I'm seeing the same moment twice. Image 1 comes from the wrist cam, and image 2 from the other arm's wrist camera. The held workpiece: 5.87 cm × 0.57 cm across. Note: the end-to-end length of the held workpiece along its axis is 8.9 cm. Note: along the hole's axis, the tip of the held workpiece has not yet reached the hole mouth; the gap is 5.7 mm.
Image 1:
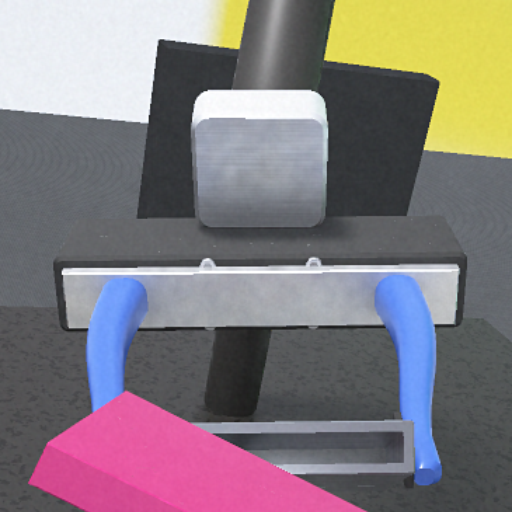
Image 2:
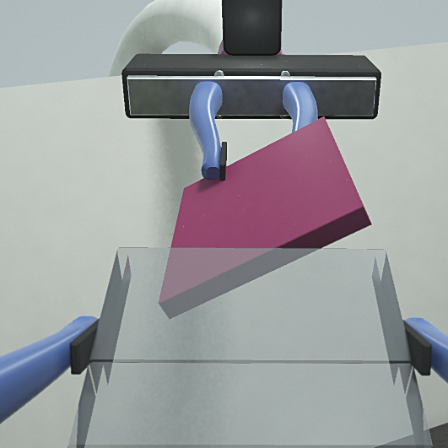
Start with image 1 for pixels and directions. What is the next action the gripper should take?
Swing the held workpiece's tail end 13° toward the top of the picture, pivoting on its tip. Twist it 28° anticlockwise, as seen from its tail end. Move the held workpiece 2.5 mm to the right and 4.5 mm toward the top of the picture. Then guide it straight in.

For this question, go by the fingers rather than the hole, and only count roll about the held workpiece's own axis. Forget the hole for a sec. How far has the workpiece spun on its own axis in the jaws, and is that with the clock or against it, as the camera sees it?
28 degrees with the clock

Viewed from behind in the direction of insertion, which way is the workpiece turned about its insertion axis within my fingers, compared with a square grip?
Clockwise

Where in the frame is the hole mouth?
[262, 449]

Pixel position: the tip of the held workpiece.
[249, 468]

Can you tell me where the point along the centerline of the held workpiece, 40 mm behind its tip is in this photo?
[250, 501]

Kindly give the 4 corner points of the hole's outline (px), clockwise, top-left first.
[119, 434], [403, 431], [404, 463], [120, 466]

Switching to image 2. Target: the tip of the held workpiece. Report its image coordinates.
[262, 265]

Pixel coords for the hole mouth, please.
[252, 265]

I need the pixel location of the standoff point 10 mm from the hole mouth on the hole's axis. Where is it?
[252, 241]

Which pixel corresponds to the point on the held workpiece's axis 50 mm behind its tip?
[258, 196]

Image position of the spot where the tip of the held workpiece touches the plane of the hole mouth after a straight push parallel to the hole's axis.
[262, 279]

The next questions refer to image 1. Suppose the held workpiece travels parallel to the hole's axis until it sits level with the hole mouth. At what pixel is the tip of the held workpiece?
[250, 470]

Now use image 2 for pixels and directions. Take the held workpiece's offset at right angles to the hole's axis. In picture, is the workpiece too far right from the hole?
Yes
